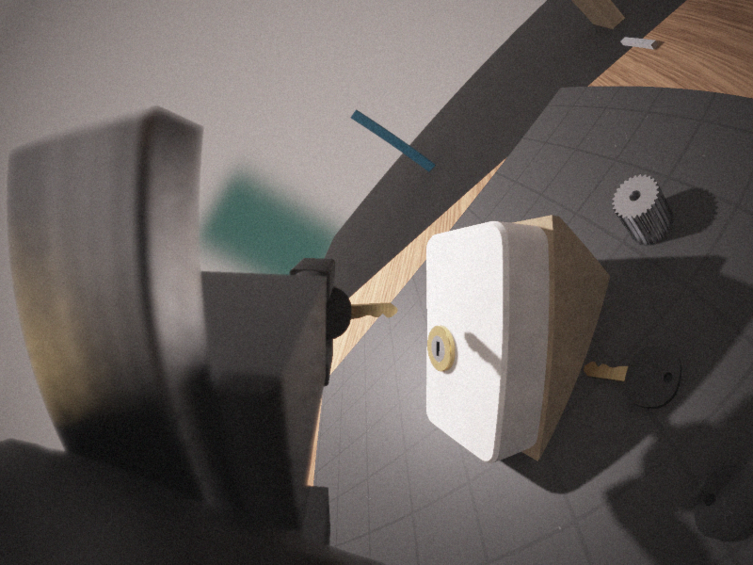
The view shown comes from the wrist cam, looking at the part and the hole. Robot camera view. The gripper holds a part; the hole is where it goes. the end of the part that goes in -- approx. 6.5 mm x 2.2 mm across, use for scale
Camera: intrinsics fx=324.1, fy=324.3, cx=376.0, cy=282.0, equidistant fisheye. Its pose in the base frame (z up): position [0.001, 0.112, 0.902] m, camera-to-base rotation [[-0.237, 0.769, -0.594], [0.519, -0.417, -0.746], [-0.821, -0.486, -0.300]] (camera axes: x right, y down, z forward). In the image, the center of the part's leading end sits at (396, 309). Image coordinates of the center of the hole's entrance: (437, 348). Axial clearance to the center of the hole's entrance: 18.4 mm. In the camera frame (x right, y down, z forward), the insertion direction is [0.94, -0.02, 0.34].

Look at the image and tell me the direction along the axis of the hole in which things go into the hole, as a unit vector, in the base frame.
[-0.44, 0.25, -0.86]
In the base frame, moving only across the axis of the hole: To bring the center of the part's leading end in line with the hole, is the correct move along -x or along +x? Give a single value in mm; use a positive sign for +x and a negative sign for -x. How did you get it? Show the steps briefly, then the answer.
Move down in the image ≈ 20.0 mm, along [0.83, -0.25, -0.50]
Move farther from the camera ≈ -2.8 mm, along [-0.34, -0.94, -0.09]
x: 20.0 × 0.83 + -2.8 × -0.34 = 17.6 mm
Answer: 17.6
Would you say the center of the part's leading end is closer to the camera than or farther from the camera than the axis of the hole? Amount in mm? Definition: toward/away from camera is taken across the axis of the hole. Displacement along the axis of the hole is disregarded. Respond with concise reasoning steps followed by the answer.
Leading end at (396, 309), hole at (437, 348)
Gap along the axis ≈ 18.4 mm
Pushed straight in, it lands at (431, 307)
Its miss has a component of 2.8 px farther from the camera
Scale that way ≈ 1.03 px/mm
Offset = 2.8 / 1.03 = 2.7 mm
Answer: farther, 2.7 mm
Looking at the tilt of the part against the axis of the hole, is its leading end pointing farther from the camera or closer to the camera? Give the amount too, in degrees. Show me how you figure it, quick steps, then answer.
Leading end at (396, 309)
30 mm back along its center line: (332, 313)
If it were straight, that would be at (332, 313)
The difference has a component of 0.0 px farther from the camera
At about 0.5 px/mm, that's 0.0 / 0.5 = 0.0 mm
Its back end leans asin(0.0 / 30) = 0° that way
Answer: 0°
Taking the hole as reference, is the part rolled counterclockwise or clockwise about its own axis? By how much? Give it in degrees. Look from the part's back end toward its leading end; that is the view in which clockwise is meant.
Unclear from this view: probably between 34° clockwise and 1° clockwise. A closer look or another angle would help.
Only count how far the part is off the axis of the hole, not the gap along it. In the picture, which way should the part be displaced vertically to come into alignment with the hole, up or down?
Down
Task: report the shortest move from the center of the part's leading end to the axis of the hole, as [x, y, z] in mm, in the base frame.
[17.6, -2.5, -9.7]
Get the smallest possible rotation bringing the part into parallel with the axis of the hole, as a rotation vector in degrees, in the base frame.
[0, 0, 0]
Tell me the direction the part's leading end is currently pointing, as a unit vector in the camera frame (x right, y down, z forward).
[0.94, -0.02, 0.34]
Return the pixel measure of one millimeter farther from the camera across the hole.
1.1
